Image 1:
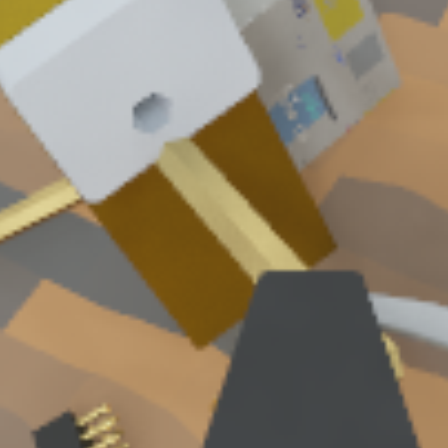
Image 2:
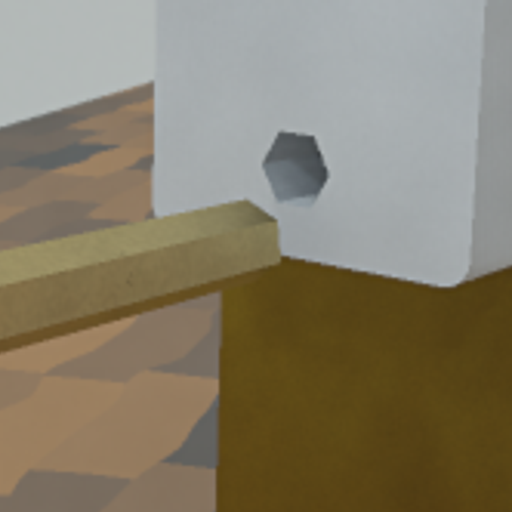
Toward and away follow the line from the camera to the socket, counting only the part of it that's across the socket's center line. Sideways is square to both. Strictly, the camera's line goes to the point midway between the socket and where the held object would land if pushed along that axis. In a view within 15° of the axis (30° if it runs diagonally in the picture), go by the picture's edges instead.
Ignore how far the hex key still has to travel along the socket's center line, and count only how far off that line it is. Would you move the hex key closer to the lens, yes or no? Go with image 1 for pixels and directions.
Yes

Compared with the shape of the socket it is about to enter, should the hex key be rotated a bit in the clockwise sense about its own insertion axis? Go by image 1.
No

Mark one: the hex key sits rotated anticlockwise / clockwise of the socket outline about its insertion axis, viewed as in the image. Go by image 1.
clockwise
